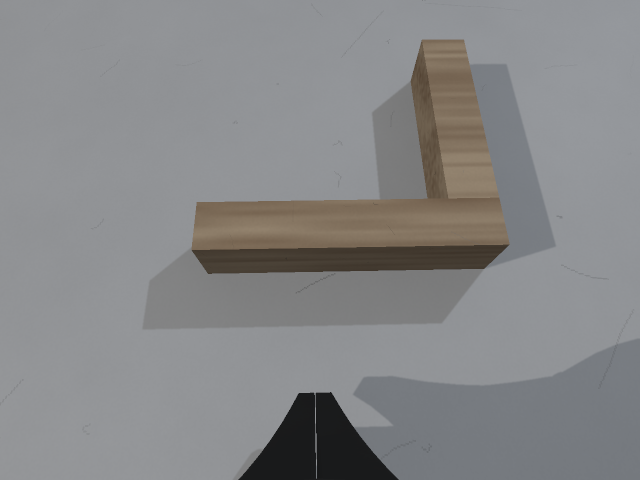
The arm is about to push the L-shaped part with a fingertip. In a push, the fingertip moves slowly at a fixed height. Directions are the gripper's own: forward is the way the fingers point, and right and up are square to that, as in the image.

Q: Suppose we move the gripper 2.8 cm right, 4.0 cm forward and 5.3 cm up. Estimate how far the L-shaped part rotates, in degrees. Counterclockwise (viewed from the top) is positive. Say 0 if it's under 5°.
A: 0
